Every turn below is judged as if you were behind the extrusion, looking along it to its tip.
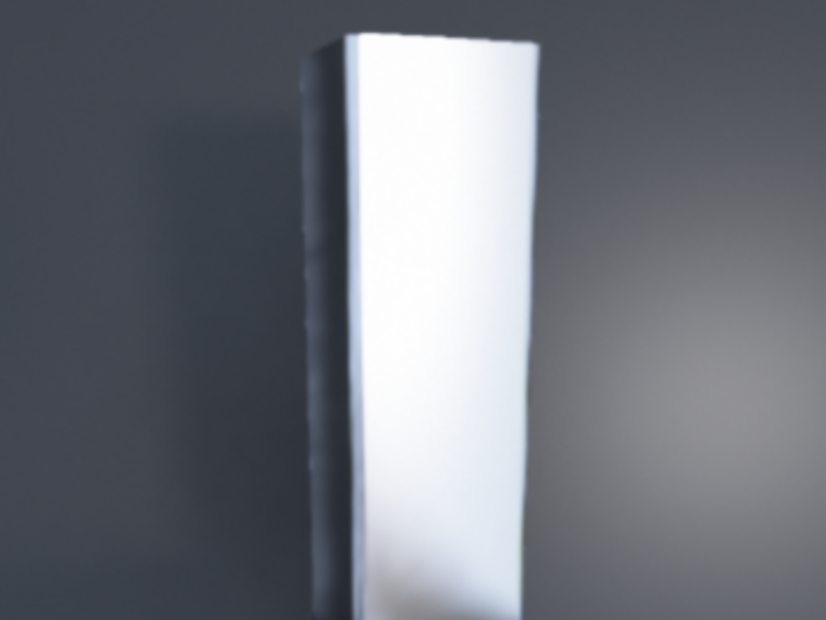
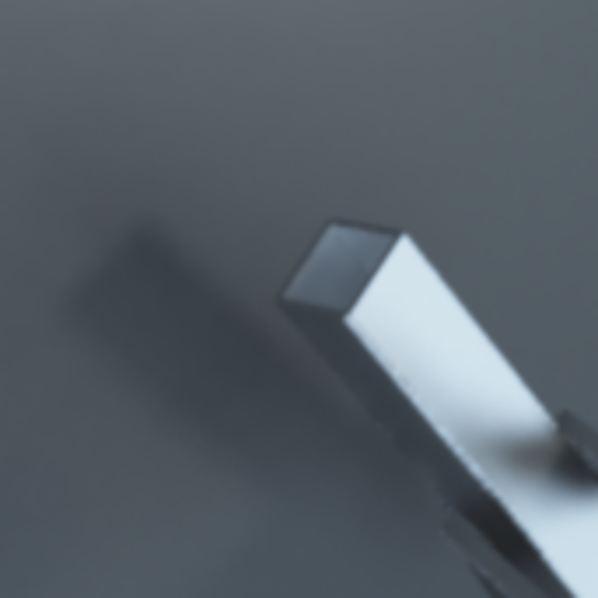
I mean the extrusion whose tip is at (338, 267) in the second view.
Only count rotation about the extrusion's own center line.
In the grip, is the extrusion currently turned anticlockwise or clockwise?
Clockwise
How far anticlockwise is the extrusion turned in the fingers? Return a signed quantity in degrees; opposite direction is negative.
-19
